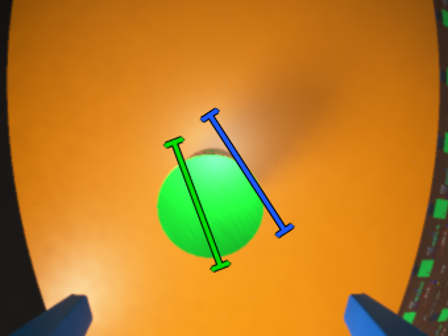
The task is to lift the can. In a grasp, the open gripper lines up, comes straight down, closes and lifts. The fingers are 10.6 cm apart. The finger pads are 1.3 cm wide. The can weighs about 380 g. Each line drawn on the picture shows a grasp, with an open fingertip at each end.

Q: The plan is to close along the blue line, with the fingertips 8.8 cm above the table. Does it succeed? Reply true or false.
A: false
